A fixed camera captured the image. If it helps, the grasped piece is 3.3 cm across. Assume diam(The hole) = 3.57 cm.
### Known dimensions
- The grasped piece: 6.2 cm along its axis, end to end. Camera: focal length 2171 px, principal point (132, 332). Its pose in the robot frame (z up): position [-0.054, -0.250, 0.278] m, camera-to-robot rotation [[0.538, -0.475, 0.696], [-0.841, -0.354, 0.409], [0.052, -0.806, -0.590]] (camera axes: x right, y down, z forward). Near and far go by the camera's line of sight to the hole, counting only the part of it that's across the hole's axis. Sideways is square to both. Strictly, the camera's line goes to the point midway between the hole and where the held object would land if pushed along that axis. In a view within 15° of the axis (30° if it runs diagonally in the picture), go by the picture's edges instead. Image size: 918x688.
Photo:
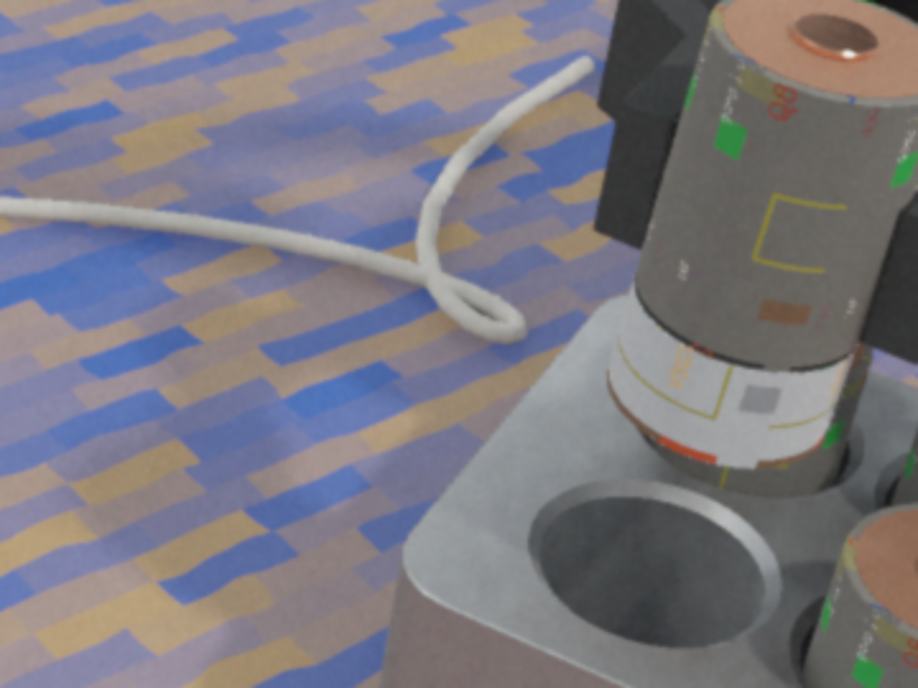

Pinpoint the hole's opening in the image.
(653, 560)
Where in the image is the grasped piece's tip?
(714, 400)
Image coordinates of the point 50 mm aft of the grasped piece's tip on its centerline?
(810, 112)
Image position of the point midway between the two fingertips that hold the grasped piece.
(766, 232)
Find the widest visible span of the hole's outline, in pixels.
232 px
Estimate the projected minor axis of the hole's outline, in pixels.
143 px
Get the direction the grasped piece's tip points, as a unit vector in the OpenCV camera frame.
[-0.11, 0.81, 0.58]
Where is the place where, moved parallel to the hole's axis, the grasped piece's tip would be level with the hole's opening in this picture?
(674, 552)
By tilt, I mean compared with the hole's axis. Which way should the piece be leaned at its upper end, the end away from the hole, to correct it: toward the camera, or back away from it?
Toward the camera
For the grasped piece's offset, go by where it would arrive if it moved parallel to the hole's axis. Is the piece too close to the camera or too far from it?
Too far
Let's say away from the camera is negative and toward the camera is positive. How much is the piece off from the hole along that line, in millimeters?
-3.2 mm
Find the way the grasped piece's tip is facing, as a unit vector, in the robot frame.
[-0.04, 0.04, -1.00]
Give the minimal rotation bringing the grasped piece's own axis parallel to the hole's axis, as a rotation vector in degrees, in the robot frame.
[-2, -2, 0]
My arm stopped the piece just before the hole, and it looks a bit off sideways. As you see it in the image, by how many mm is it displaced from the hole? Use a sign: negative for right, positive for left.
-2.7 mm
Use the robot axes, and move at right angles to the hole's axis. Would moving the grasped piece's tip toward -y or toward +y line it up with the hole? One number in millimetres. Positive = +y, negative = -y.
+2.0
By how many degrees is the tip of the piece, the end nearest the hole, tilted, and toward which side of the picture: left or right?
2.7° to the left
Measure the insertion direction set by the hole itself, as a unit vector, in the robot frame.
[0.00, 0.00, -1.00]
